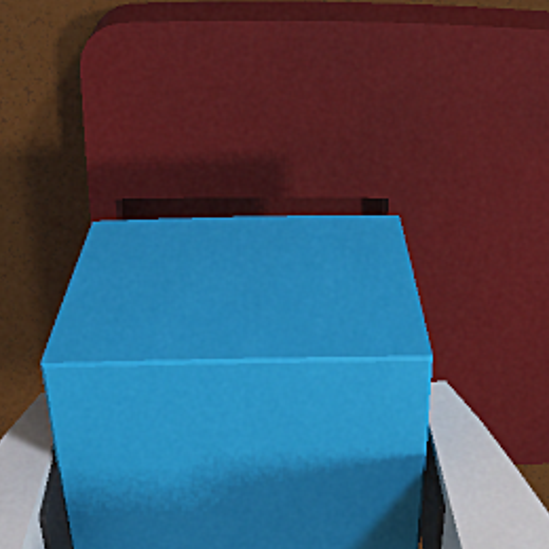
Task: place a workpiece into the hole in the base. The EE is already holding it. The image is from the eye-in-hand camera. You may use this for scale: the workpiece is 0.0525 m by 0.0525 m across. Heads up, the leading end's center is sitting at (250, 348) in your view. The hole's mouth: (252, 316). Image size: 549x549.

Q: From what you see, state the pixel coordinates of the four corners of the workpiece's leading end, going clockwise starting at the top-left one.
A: (93, 220), (398, 213), (388, 462), (121, 466)
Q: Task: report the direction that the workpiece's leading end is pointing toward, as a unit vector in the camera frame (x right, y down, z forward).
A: [-0.01, -0.58, 0.82]
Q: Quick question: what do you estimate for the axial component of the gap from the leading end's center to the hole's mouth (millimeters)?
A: 40 mm
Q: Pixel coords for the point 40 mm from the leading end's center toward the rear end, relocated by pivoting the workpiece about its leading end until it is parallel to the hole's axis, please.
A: (249, 482)
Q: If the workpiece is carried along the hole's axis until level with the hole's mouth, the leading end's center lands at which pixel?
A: (250, 253)
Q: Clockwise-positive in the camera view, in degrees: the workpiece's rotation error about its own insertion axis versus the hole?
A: -2°
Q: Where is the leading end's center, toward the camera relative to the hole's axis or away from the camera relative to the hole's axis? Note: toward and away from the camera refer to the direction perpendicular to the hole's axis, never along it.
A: toward
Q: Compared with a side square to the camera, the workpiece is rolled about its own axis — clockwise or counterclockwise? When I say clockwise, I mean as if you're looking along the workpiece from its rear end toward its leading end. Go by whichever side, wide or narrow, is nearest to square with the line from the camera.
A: counterclockwise
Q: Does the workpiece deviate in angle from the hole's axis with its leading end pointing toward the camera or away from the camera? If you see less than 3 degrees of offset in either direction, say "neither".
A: neither
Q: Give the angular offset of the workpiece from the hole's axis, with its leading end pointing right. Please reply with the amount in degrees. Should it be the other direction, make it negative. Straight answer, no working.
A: 1
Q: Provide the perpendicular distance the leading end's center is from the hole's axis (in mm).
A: 15 mm
